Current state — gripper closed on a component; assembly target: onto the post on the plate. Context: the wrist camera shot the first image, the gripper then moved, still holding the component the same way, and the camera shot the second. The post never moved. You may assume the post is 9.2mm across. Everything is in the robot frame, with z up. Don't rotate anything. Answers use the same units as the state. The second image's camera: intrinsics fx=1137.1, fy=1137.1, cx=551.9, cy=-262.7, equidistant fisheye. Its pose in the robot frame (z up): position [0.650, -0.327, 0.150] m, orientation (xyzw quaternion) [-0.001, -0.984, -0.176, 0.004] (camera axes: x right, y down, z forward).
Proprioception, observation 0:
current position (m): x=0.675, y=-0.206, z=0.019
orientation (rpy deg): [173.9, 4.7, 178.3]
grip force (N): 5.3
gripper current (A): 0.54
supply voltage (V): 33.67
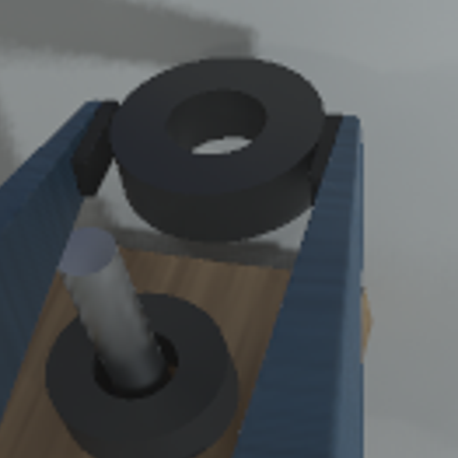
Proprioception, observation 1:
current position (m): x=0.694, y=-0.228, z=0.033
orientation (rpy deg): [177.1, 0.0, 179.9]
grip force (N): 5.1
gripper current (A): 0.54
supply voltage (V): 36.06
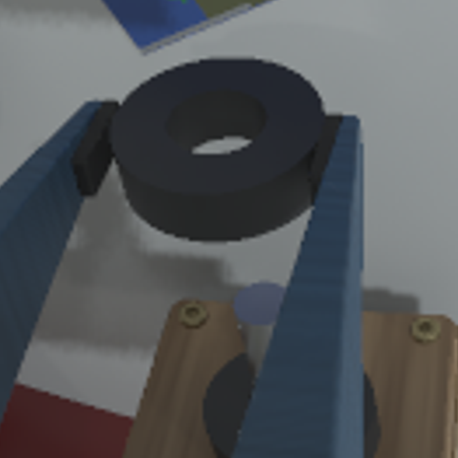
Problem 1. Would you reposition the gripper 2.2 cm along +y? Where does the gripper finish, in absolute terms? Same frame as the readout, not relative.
x=0.694, y=-0.206, z=0.033
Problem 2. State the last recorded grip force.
5.1 N
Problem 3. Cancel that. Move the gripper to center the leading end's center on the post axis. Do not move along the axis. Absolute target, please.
x=0.693, y=-0.228, z=0.033
